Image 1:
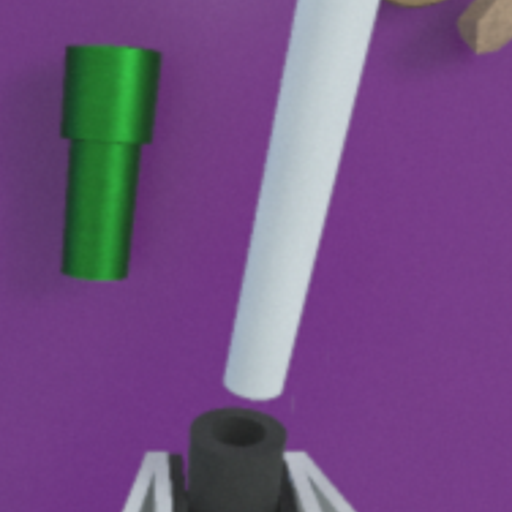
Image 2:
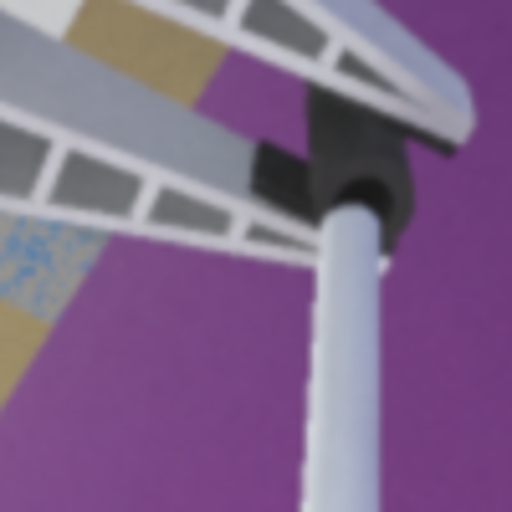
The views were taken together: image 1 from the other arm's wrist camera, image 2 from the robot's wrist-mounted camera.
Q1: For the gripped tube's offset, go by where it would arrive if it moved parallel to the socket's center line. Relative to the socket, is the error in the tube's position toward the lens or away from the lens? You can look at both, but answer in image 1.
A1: Toward the lens

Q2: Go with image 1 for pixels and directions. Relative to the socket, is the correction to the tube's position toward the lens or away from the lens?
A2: Away from the lens

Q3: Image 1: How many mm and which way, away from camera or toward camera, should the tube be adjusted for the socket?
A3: 2 mm away from the camera.

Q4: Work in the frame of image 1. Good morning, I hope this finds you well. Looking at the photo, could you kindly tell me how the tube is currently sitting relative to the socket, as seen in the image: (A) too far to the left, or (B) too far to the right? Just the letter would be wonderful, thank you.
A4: B

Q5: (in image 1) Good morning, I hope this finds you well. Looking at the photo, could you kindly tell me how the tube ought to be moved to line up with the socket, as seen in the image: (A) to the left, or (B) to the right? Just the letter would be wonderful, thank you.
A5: A

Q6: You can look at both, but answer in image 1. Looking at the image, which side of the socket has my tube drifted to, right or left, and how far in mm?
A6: Right, 1 mm

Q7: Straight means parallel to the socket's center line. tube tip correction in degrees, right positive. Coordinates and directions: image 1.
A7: 5

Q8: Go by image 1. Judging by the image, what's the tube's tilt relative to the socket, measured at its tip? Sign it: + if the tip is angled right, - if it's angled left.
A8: -5°

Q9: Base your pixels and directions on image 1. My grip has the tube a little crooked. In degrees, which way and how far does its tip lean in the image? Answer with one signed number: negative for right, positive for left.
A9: 5°
